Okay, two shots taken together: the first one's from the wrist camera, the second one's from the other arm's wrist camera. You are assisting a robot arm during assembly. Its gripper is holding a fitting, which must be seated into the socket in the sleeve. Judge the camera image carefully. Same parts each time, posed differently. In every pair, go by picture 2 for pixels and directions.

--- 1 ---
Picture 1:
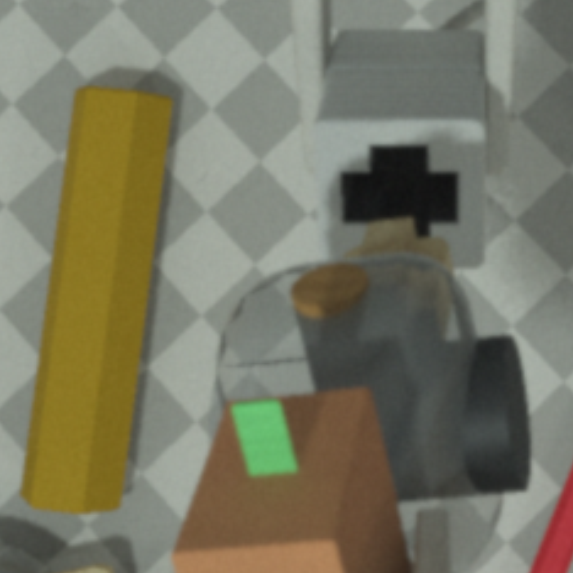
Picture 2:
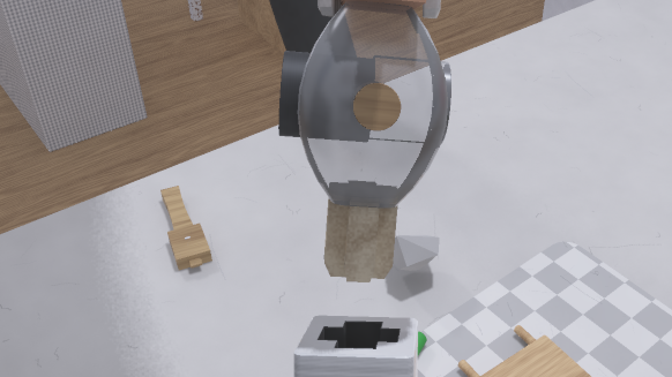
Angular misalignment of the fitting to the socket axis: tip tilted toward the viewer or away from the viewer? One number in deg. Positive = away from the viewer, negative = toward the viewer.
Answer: 0

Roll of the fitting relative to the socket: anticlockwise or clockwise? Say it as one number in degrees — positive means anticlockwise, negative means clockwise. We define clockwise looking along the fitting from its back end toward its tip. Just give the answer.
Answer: +9
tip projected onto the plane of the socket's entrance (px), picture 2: [356, 330]
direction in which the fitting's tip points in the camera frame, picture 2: [-0.09, 0.99, 0.12]

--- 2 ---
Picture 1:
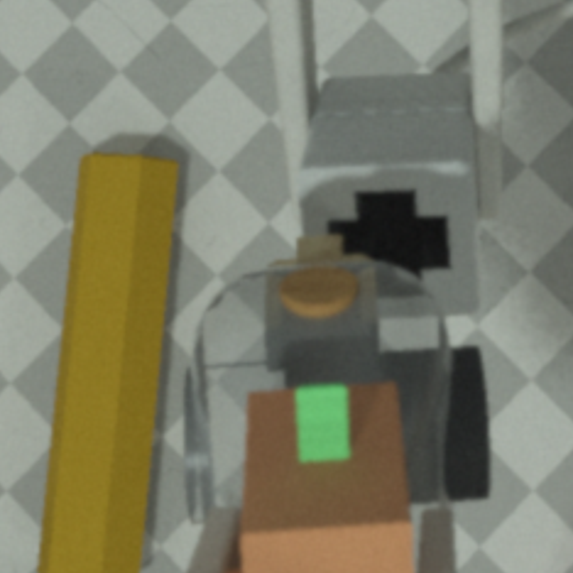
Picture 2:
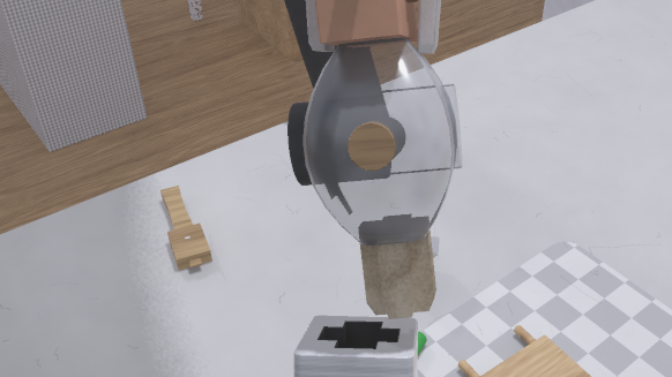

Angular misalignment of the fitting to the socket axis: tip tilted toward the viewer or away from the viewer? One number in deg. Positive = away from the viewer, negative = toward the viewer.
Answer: -1

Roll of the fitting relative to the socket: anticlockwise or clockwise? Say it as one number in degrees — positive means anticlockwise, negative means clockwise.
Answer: -3
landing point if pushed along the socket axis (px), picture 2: [403, 333]
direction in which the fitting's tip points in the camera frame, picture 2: [0.10, 0.99, 0.12]

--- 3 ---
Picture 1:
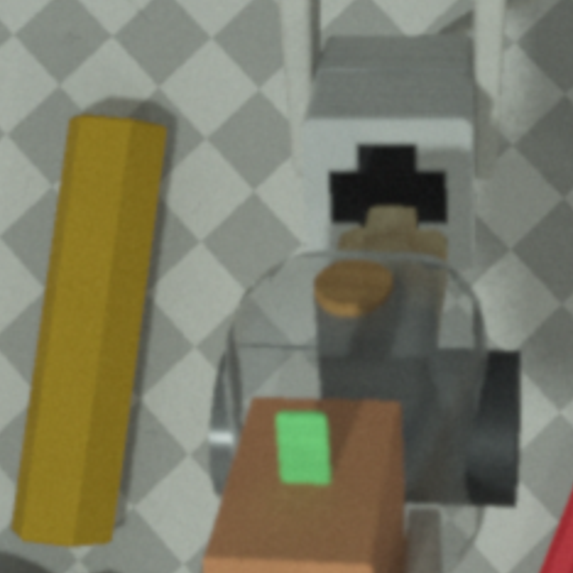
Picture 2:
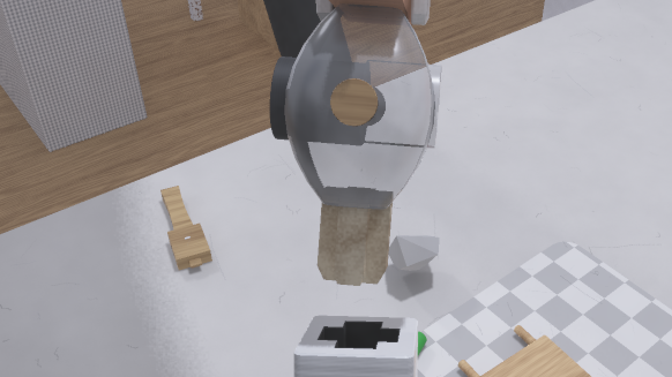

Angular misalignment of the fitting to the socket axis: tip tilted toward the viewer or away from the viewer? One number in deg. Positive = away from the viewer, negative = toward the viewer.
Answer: -4

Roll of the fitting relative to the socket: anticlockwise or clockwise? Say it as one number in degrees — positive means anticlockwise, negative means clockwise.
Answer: 0
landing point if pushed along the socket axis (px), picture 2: [351, 332]
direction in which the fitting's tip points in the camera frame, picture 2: [-0.08, 1.00, 0.05]

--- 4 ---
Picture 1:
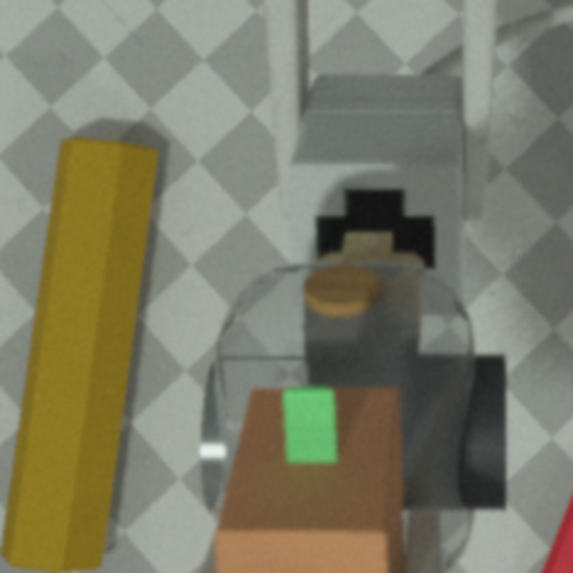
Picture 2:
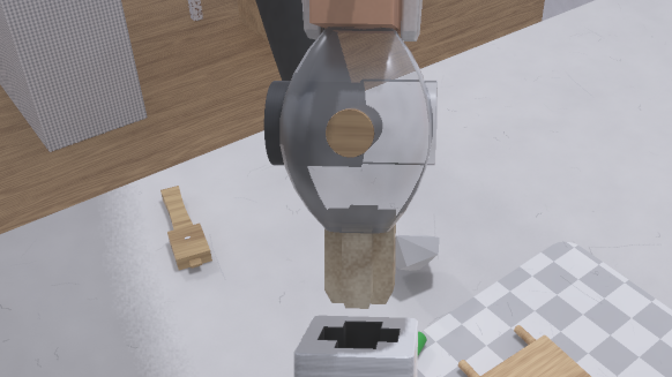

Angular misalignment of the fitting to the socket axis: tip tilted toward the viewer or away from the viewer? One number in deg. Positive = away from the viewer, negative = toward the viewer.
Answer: 0

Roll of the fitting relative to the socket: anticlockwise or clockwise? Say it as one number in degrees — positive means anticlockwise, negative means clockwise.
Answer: 0
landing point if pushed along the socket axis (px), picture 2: [359, 334]
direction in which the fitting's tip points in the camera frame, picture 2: [-0.02, 0.99, 0.12]

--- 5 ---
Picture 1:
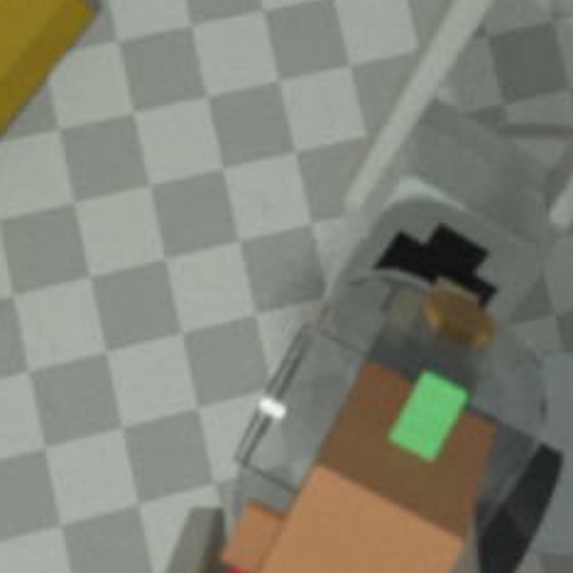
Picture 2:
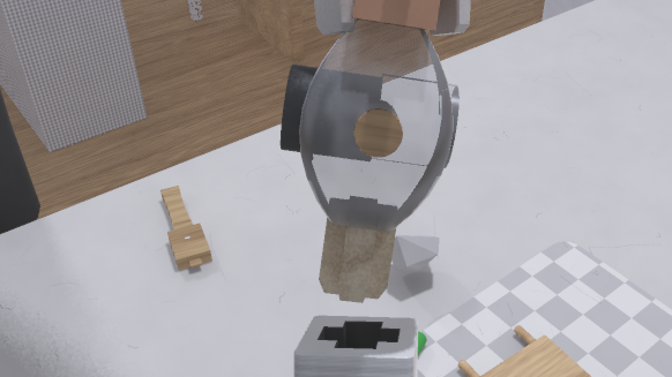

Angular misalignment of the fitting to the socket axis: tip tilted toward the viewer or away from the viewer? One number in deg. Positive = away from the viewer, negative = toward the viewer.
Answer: +3

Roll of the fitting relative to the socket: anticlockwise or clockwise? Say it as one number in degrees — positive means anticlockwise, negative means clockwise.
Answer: +7
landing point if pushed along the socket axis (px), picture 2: [351, 333]
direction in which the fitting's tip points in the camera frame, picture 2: [-0.15, 0.97, 0.17]
